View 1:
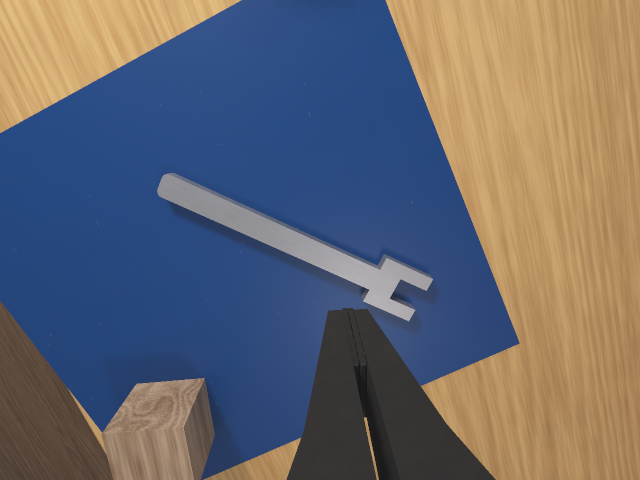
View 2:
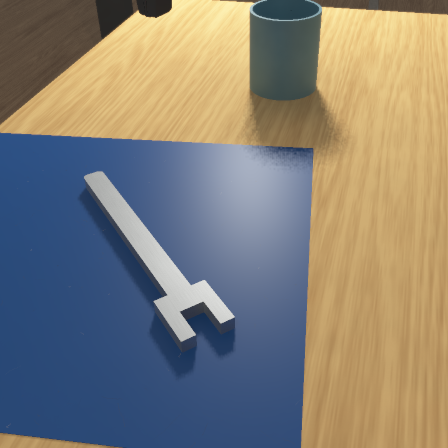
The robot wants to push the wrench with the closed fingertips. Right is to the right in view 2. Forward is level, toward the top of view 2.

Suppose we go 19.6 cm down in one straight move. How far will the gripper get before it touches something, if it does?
About 17.5 cm
